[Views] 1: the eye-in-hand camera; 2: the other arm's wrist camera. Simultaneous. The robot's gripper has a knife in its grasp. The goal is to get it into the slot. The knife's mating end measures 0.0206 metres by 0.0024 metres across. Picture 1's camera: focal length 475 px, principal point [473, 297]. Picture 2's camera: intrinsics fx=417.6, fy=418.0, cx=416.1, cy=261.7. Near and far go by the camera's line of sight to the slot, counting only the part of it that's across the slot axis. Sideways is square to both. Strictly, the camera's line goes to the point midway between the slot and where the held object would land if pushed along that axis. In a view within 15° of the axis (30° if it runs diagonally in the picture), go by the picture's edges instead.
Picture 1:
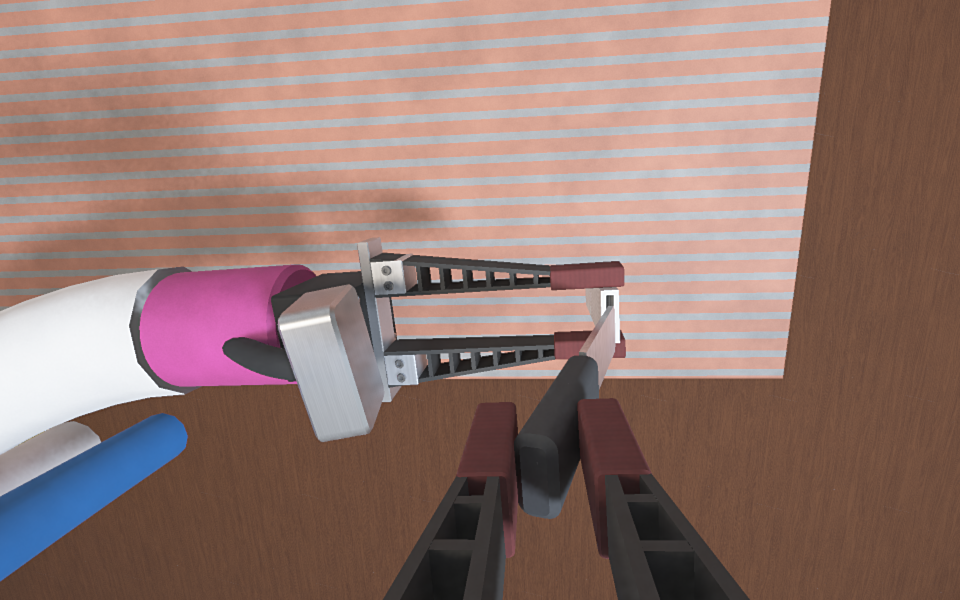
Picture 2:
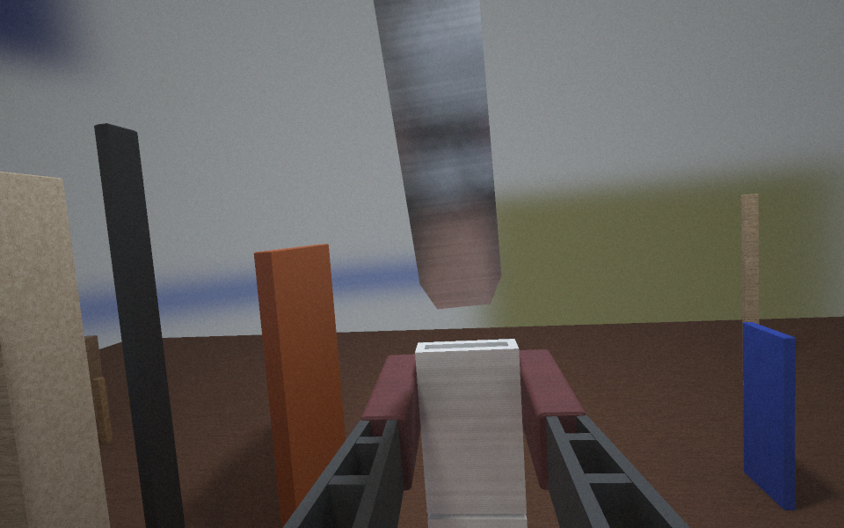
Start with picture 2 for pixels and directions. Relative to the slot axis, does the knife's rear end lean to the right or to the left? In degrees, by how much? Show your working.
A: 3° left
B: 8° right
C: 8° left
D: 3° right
Leading end at [463, 305]
50 mm back along its center line: [438, 103]
If it were straight, that would be at [451, 108]
The difference has a component of 11.5 px to the left
At about 4.32 px/mm, that's 11.5 / 4.32 = 2.7 mm
Its rear end leans asin(2.7 / 50) = 3° that way, so its leading end points to the right
So: A

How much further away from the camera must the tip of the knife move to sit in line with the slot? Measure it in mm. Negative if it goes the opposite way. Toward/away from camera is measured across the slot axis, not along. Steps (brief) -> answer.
Picture 2: leading end at [463, 305], slot at [465, 345]
Picture 1: leading end at [613, 324], slot at [610, 317]
Let g be the gap along the axis, d the offset away from picture 2's camera, and s the offset to the right in picture 2
s ≈ 0.0 mm
In picture 2 it looks 10.3 mm out along the axis: 0.95 g + 0.31 d = 10.3
In picture 1 it looks -0.1 mm across the axis (right is positive): 0.9 d - 0.43 s = -0.1
Solving: g = 10.9 mm, d = -0.1 mm
So: 0.1

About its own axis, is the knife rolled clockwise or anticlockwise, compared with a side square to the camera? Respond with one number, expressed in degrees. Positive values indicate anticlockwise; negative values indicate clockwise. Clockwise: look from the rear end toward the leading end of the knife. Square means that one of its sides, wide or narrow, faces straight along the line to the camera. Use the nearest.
-1

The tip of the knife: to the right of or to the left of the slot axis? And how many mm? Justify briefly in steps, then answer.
Leading end at [463, 305], slot at [465, 345]
Gap along the axis ≈ 10.8 mm
Pushed straight in, it lands at [465, 345]
Its miss has a component of 0.0 px to the left
Scale that way ≈ 3.79 px/mm
Offset = 0.0 / 3.79 = 0.0 mm
So: 0.0 mm

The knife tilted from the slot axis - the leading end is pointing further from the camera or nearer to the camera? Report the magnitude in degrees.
16° further

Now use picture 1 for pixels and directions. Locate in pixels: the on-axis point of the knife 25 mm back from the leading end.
[606, 339]

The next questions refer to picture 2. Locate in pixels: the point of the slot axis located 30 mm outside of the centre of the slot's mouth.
[459, 232]

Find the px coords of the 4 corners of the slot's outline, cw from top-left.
[425, 344], [507, 341], [508, 346], [424, 349]

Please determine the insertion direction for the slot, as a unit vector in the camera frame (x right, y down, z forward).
[0.07, 0.99, 0.11]

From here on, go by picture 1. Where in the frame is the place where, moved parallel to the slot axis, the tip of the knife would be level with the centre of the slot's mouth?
[610, 317]

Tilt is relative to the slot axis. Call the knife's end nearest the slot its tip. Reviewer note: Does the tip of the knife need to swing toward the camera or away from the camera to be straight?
The tip needs to swing 10° toward the camera.
